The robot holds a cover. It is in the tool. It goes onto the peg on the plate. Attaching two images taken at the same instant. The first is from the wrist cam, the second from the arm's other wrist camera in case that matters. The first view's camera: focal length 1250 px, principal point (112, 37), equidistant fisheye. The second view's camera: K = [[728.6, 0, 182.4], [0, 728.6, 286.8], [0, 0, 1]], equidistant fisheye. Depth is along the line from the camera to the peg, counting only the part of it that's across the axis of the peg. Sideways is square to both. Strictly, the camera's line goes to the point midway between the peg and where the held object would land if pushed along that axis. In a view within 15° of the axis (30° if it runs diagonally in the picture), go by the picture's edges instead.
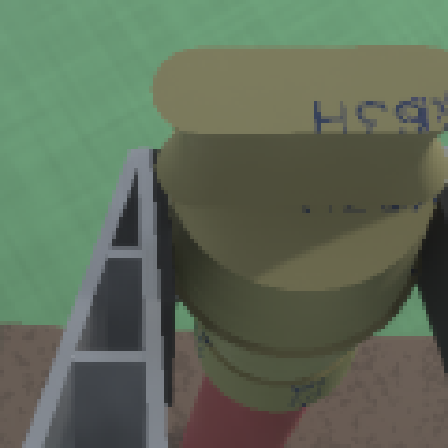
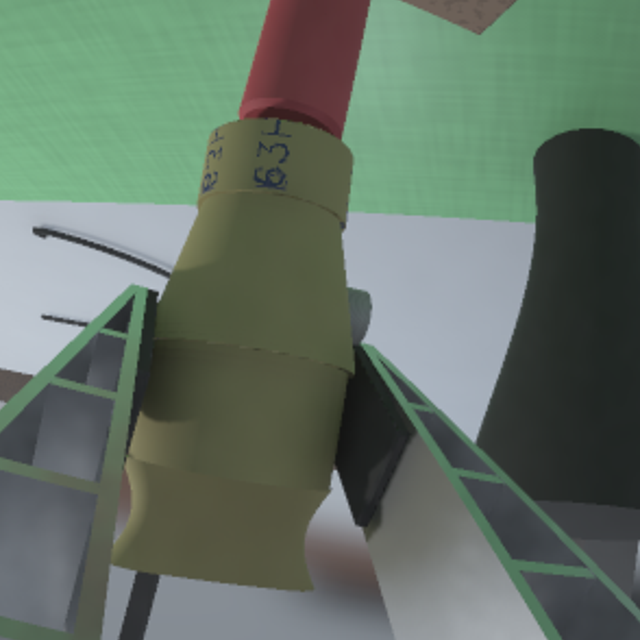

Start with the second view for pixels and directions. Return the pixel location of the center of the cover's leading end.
(280, 150)
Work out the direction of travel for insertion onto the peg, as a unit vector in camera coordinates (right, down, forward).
[0.27, -0.94, 0.21]
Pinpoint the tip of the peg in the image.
(288, 131)
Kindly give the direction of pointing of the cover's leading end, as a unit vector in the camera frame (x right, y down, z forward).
[0.18, -0.97, 0.19]
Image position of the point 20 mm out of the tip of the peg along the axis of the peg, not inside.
(262, 230)
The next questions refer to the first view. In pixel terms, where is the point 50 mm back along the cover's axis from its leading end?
(298, 198)
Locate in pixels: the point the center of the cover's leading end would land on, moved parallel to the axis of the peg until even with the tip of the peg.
(272, 343)
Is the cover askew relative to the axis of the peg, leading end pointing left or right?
Right
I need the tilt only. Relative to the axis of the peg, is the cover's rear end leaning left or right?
Left
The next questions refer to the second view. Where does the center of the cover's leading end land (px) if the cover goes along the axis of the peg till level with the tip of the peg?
(284, 135)
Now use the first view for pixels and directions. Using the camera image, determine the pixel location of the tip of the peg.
(272, 354)
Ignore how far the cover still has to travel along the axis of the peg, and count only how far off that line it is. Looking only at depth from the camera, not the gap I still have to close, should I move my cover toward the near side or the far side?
Toward the near side.
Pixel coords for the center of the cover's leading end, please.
(275, 336)
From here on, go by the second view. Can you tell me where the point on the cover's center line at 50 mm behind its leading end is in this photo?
(237, 421)
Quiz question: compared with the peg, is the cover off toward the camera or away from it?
Away from it
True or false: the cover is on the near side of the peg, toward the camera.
False
